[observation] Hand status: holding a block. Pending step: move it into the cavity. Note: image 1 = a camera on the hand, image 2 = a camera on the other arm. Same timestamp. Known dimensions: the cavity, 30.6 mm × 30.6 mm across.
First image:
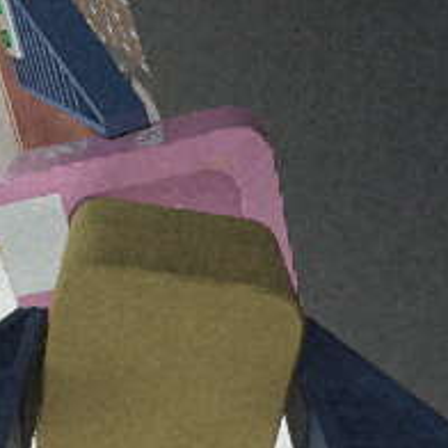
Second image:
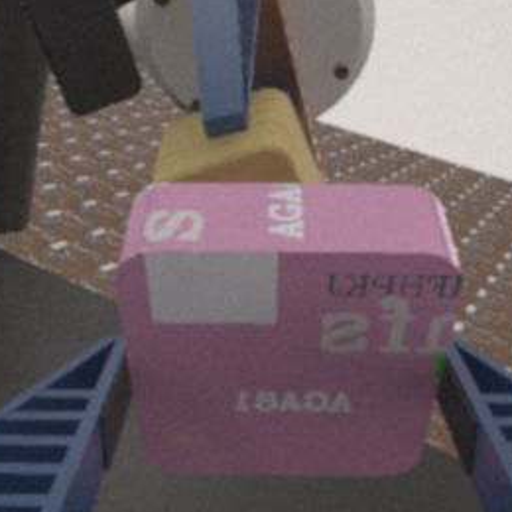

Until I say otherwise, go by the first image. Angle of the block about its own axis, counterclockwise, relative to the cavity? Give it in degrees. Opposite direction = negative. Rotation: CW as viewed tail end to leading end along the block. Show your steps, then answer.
Across its leading end, its midline runs from (65, 287) to (259, 316)
Matched to the cavity, that would run from (67, 320) to (260, 282)
So it's rolled about 22° clockwise
Answer: -22
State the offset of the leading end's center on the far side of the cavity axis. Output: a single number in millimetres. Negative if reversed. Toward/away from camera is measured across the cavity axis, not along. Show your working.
The first image: leading end at (162, 301), cavity at (166, 262)
The second image: leading end at (240, 224), cavity at (269, 321)
Let g be the gap along the axis, d the offset away from the first image's camera, and s the offset to the right in the first image
s ≈ -0.8 mm
In the first image it looks 5.7 mm out along the axis: 0.4 g + 0.92 d + 0.01 s = 5.7
In the second image it looks 19.3 mm out along the axis: 0.7 g + 0.12 d - 0.7 s = 19.3
Solving: g = 27.8 mm, d = -5.9 mm
Answer: -5.9
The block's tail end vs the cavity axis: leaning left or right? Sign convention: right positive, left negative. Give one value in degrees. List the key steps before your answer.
Leading end at (162, 301)
20 mm back along its center line: (164, 372)
If it were straight, that would be at (164, 372)
The difference has a component of 0.0 px left
At about 8.09 px/mm, that's 0.0 / 8.09 = 0.0 mm
Its tail end leans asin(0.0 / 20) = 0° that way
Answer: 0
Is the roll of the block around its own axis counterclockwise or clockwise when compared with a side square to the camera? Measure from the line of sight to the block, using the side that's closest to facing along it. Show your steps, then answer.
Across its leading end, its midline runs from (65, 287) to (259, 316)
Square to the camera, that would run from (64, 304) to (261, 299)
So it's rolled about 11° clockwise
Answer: Clockwise
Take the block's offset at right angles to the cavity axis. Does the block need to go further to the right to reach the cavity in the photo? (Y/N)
Y
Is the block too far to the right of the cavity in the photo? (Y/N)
N
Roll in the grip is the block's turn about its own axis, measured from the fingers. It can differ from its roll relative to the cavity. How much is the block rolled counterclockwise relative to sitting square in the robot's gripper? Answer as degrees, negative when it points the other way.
-7
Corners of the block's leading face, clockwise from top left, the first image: (77, 195), (281, 225), (239, 399), (53, 371)
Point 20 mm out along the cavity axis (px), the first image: (168, 313)
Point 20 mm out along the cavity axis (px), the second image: (269, 247)
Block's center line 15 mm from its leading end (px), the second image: (242, 182)
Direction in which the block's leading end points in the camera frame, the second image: [-0.01, 0.66, -0.75]
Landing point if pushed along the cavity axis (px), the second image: (235, 321)
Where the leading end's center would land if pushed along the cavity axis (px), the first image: (160, 232)
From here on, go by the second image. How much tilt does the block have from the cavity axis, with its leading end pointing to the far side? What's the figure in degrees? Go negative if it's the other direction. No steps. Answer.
0
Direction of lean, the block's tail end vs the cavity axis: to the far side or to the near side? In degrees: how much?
0 degrees
